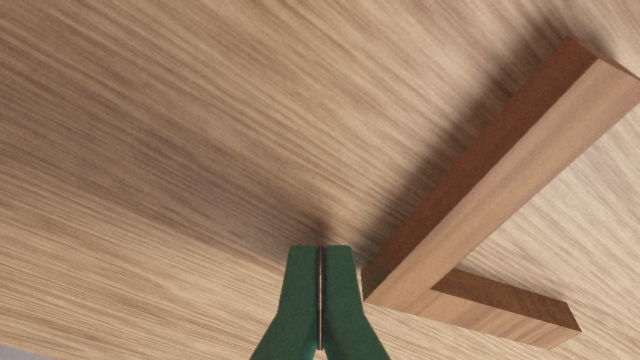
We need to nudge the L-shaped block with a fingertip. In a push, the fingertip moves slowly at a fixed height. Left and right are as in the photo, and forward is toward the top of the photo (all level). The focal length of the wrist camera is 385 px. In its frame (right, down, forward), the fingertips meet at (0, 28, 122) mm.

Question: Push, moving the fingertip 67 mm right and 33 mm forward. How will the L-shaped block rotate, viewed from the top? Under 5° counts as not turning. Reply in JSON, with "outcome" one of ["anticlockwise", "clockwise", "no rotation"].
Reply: {"outcome": "clockwise"}
